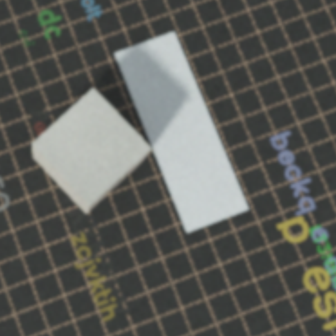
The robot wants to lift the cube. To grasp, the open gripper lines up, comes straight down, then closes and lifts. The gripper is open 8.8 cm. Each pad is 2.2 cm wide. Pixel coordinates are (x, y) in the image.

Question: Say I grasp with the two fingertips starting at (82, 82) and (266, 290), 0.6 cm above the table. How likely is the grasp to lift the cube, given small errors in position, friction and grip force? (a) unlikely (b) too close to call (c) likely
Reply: b
